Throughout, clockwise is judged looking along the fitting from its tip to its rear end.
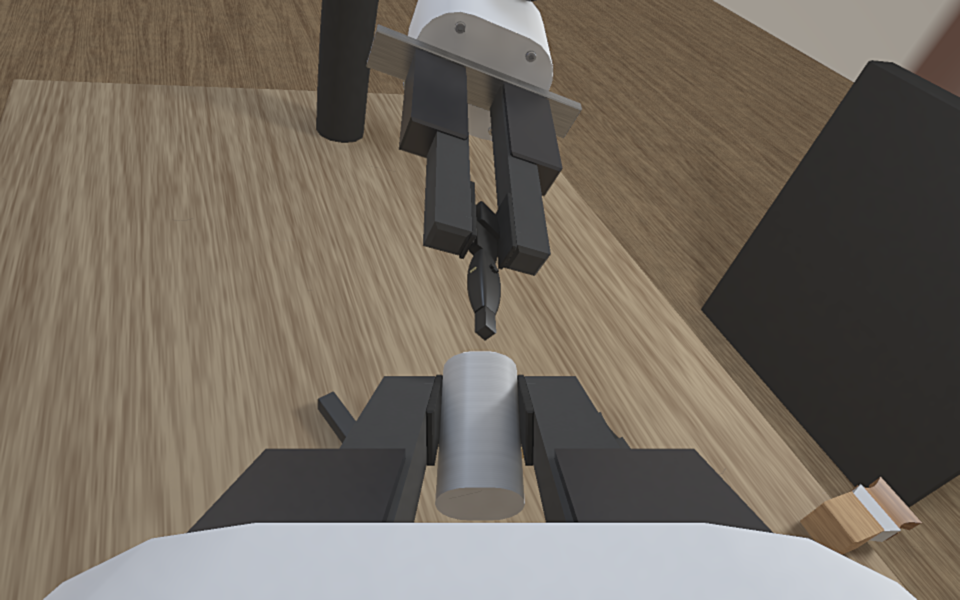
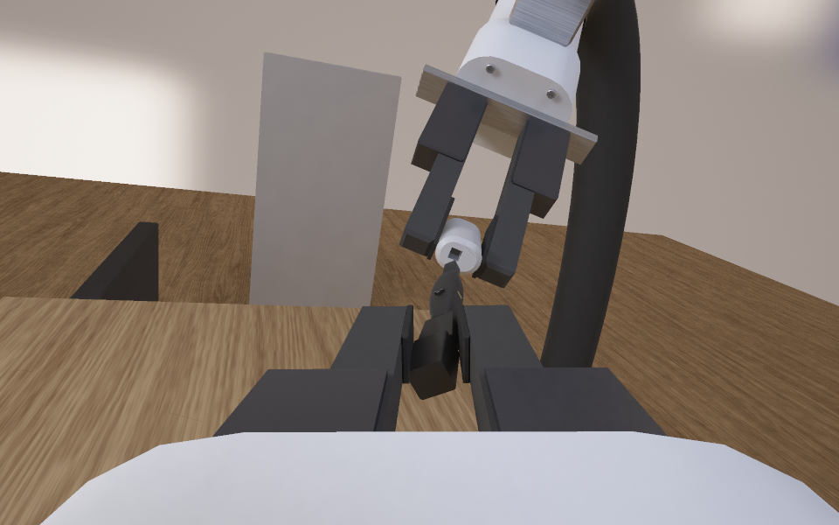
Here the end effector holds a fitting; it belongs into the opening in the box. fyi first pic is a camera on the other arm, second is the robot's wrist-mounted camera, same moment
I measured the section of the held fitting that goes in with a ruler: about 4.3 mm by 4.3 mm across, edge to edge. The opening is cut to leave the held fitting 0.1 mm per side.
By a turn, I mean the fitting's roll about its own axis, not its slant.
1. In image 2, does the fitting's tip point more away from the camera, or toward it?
away

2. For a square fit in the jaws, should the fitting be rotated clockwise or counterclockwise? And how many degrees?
26° counterclockwise

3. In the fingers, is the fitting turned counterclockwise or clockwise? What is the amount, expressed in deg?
26° clockwise
